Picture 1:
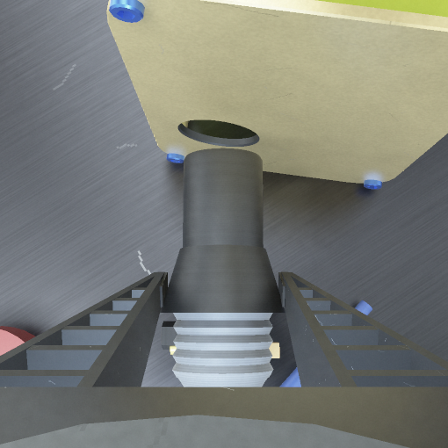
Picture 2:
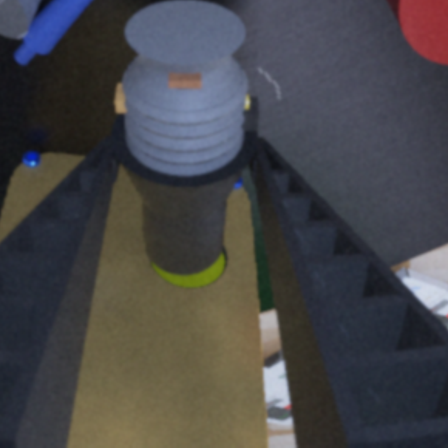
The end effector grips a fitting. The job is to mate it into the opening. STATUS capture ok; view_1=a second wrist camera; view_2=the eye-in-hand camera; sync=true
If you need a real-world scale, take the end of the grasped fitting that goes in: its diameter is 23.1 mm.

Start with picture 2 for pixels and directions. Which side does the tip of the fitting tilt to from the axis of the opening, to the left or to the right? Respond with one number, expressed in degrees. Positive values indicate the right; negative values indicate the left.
8
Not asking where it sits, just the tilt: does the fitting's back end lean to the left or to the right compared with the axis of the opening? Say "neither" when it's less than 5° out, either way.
Left
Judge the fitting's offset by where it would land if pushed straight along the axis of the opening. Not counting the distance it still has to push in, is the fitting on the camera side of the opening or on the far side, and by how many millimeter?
On the camera side, 2.7 mm.
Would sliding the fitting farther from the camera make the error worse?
No
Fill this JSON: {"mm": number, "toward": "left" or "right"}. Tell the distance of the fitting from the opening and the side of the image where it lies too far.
{"mm": 2.0, "toward": "left"}
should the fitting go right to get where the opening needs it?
yes
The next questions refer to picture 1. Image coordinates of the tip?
(223,158)
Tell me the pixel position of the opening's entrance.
(218,134)
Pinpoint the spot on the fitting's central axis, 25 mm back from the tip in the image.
(223,243)
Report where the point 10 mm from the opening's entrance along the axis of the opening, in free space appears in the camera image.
(214,166)
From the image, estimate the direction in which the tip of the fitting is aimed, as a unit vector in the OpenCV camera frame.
[0.00, -0.99, 0.13]
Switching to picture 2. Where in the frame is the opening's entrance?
(188,254)
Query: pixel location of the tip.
(183,244)
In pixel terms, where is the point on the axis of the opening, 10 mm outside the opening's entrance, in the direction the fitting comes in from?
(193,235)
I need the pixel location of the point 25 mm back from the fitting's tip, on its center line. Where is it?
(184,188)
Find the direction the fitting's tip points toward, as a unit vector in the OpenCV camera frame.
[0.00, 0.80, 0.60]
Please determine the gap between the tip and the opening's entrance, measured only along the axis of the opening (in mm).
7.8 mm
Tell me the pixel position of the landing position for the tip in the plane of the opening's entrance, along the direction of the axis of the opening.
(180,259)
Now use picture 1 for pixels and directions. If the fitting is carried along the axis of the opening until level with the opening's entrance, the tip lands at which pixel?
(226,132)
